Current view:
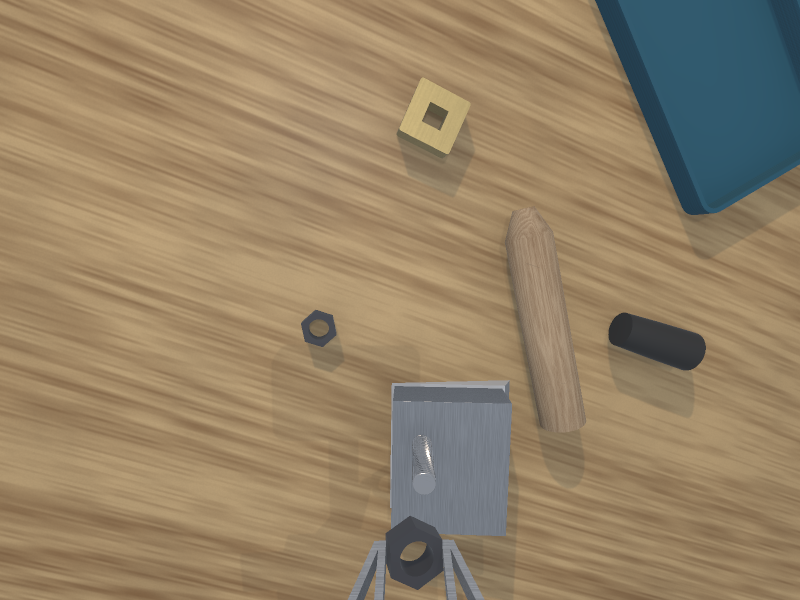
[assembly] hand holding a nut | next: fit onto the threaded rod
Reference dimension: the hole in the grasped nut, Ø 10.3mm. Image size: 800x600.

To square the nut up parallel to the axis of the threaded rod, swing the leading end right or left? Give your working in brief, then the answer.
Leading end at x=410, y=544
10 mm back along its center line: x=418, y=561
If it were straight, that would be at x=410, y=566
The difference has a component of 7.7 px right
At about 3.4 px/mm, that's 7.7 / 3.4 = 2.3 mm
Its rear end leans asin(2.3 / 10) = 13° that way, so its leading end points left
=> right
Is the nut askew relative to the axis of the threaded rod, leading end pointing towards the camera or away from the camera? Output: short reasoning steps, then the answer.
Leading end at x=410, y=544
10 mm back along its center line: x=418, y=561
If it were straight, that would be at x=410, y=566
The difference has a component of 3.9 px towards the camera
At about 3.14 px/mm, that's 3.9 / 3.14 = 1.2 mm
Its rear end leans asin(1.2 / 10) = 7° that way, so its leading end points away from the camera
=> away
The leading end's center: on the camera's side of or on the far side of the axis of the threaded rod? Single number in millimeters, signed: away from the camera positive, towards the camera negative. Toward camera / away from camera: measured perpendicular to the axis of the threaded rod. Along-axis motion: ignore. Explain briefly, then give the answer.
Leading end at x=410, y=544, threaded rod at x=424, y=484
Gap along the axis ≈ 41.4 mm
Pushed straight on, it lands at x=410, y=478
Its miss has a component of 5.9 px towards the camera
Scale that way ≈ 2.33 px/mm
Offset = 5.9 / 2.33 = 2.5 mm
=> -2.5
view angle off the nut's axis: 30 degrees
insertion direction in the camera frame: [0.03, -0.12, 0.99]
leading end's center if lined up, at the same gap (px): x=428, y=551
